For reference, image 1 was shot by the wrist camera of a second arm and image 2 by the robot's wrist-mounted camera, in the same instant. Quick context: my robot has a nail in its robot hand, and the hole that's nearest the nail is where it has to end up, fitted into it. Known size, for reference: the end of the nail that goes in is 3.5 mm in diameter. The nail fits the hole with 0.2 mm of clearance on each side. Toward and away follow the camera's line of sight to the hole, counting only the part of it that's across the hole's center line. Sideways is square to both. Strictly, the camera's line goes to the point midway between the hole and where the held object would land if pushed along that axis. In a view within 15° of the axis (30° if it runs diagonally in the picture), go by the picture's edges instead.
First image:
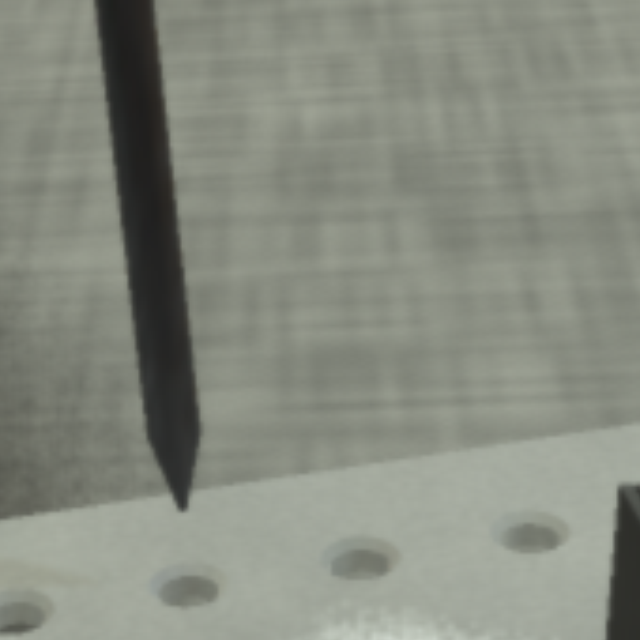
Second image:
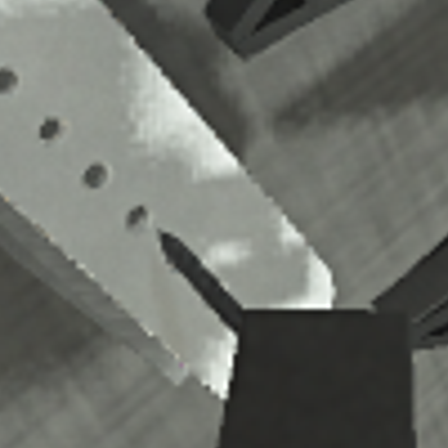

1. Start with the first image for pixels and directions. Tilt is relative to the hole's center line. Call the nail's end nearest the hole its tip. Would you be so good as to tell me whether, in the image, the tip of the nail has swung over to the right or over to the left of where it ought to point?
It has swung 2° over to the right.
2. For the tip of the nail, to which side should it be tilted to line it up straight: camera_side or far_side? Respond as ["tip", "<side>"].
["tip", "far_side"]
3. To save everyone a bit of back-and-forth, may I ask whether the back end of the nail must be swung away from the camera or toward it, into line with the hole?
Toward
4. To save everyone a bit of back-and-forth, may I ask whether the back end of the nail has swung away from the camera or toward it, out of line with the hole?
Away
